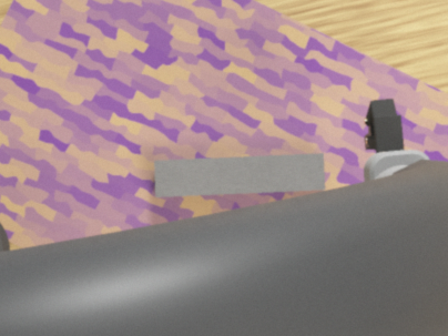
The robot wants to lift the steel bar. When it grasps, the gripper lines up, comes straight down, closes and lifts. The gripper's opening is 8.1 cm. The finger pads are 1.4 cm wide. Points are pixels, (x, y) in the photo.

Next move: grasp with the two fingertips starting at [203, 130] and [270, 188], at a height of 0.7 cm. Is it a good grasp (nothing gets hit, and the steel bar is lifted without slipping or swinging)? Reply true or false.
false
